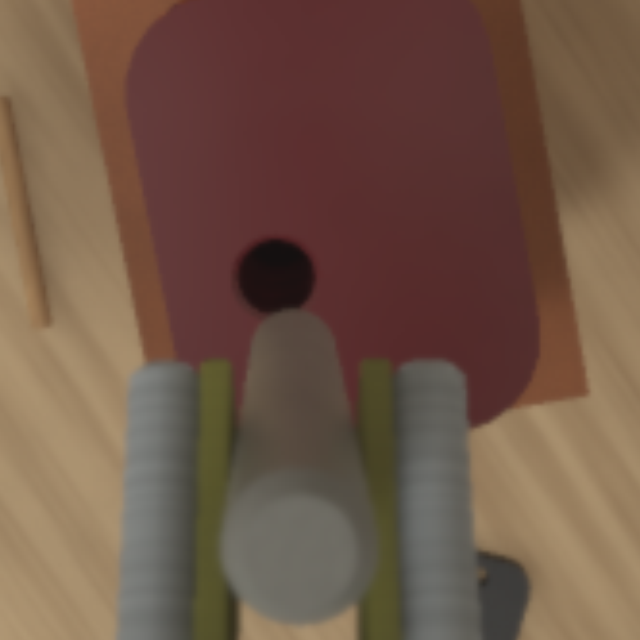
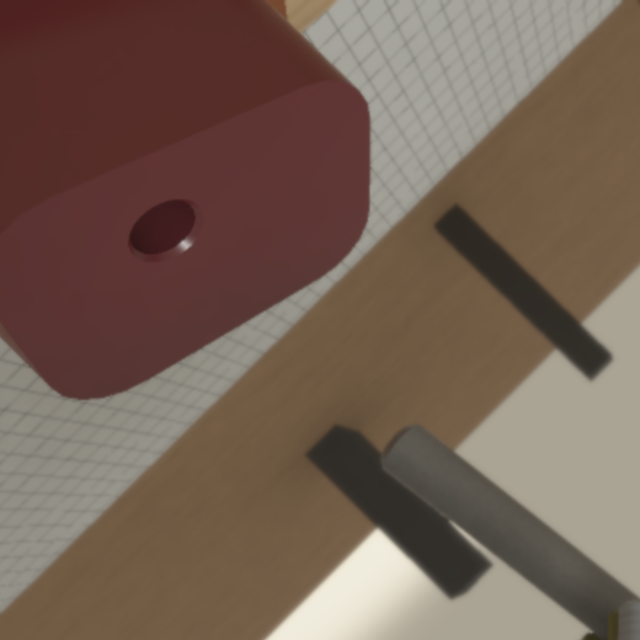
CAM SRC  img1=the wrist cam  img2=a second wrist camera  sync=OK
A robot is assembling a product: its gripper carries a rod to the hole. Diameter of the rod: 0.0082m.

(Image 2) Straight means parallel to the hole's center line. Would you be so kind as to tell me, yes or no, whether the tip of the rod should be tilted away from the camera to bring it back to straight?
Yes
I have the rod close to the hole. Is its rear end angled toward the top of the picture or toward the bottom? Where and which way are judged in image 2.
Top
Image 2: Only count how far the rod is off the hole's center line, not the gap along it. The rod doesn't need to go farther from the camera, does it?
No, it doesn't.
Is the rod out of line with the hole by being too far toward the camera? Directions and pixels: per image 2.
No
